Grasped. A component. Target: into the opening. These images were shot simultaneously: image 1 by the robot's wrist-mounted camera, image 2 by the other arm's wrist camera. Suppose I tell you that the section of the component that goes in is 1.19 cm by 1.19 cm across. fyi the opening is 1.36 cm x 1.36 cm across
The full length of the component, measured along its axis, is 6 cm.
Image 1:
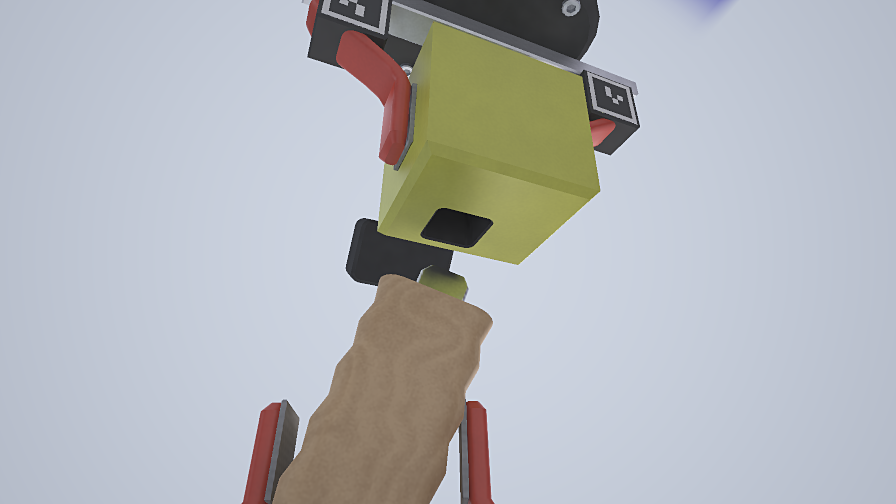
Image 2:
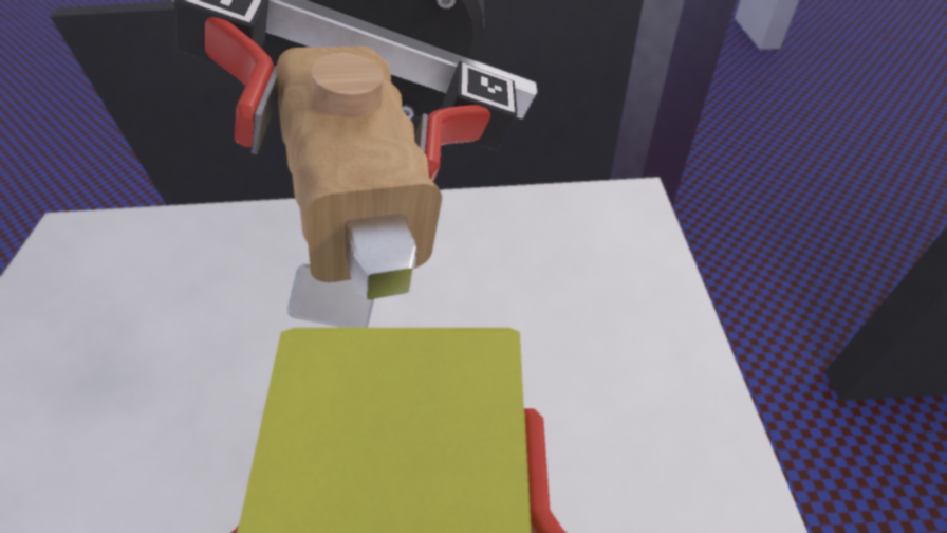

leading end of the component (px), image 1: (445, 280)
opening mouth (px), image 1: (456, 229)
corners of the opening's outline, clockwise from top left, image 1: (440, 207), (493, 221), (469, 248), (420, 236)
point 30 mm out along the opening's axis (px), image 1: (454, 347)
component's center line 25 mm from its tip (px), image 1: (408, 370)
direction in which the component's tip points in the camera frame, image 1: [0.31, -0.74, 0.60]
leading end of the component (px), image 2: (389, 284)
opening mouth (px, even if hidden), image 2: (388, 350)
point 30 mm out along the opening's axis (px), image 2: (400, 225)
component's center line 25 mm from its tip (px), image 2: (361, 191)
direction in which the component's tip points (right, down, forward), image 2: [0.32, 0.78, -0.54]
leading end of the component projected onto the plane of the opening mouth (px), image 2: (384, 334)
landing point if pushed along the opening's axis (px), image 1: (446, 242)

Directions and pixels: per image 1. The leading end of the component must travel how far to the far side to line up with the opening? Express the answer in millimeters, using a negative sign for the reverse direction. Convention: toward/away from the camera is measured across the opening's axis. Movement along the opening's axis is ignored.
-6

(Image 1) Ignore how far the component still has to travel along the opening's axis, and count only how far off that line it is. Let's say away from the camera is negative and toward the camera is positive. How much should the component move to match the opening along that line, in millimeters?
+6 mm

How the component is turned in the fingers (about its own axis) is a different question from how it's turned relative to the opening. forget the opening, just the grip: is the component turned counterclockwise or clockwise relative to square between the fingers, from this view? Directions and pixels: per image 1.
clockwise

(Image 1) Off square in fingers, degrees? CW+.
+12°

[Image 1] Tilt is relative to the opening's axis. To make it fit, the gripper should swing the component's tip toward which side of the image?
Left

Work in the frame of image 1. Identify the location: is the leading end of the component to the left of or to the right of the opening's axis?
left

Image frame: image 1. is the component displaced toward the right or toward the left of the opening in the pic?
toward the left

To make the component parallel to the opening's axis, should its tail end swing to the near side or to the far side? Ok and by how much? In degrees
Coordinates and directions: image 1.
far side, 8°

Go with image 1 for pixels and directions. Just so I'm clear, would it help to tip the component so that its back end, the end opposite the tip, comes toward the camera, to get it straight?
No

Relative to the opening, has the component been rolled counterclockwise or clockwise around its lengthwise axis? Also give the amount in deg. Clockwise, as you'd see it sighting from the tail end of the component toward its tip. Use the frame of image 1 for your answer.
counterclockwise, 11°

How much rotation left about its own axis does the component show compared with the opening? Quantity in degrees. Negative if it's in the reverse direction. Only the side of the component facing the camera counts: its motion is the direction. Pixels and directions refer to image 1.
+11

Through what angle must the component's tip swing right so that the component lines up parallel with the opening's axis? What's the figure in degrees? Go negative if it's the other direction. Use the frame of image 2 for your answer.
-18

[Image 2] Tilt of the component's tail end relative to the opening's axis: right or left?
left
